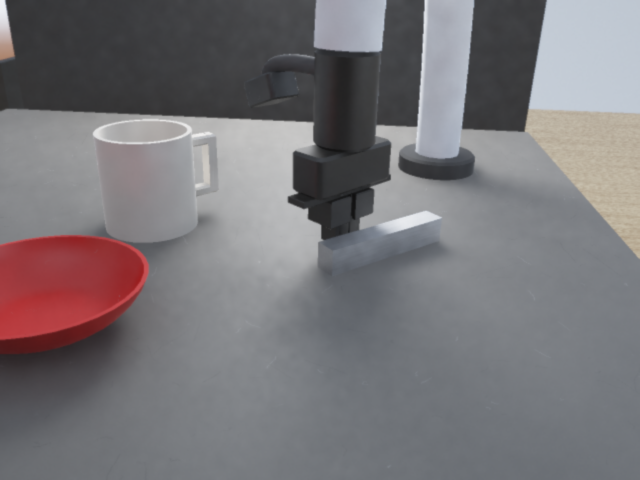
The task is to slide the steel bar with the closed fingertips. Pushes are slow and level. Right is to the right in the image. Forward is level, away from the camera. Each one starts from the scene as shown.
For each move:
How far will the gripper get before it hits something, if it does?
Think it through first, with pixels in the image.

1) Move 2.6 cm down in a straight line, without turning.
Path of the gripper's tip: (340, 237) to (338, 264)
Height above the table: 0.9 cm to -1.7 cm
After 1.0 cm, a finger hits the table at (330, 244).
Answer: About 1.0 cm

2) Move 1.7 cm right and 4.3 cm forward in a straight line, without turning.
Path of the gripper's tip: (340, 237) to (356, 218)
Height above the table: 0.9 cm to 0.9 cm
Nothing is in the way.
Answer: All the way
